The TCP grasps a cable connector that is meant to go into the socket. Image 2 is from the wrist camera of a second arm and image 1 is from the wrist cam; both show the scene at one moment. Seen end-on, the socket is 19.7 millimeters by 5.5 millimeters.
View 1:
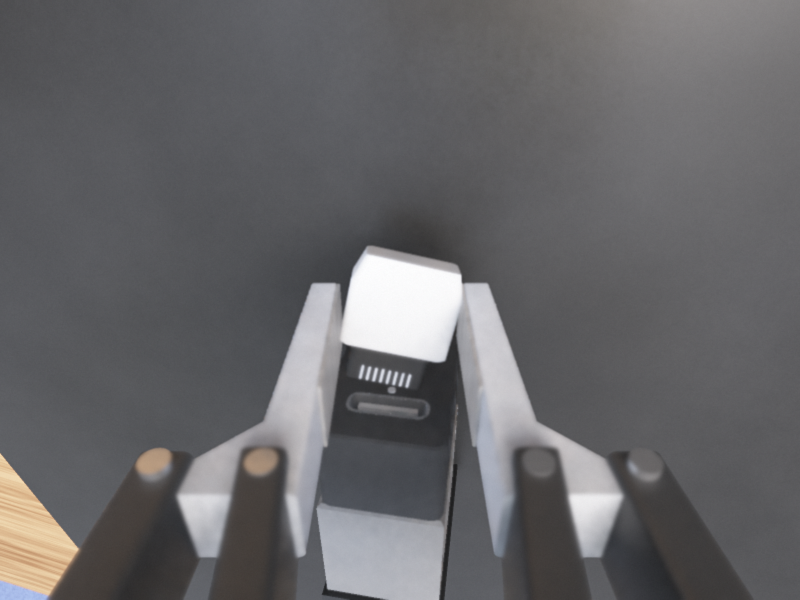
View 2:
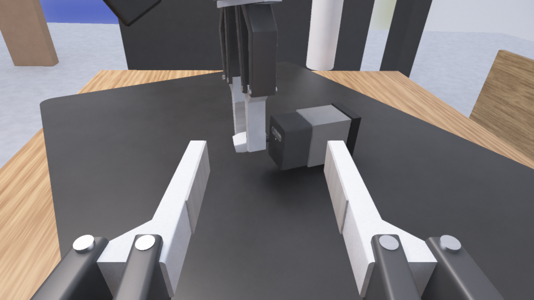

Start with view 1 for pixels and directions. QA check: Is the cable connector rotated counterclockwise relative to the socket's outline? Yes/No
Yes
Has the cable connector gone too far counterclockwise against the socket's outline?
Yes
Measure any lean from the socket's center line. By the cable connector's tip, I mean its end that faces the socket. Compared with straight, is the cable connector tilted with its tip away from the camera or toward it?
It's tilted with its tip toward the camera.
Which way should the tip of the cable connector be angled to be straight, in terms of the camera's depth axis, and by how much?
Away from the camera, 11°
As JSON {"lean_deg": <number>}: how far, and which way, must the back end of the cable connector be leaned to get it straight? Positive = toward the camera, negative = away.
{"lean_deg": 11}
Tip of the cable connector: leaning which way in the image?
Left
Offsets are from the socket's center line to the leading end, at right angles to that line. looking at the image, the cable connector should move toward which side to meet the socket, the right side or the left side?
the right side
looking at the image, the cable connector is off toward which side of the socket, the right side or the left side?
the left side
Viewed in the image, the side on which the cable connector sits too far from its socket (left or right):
Left
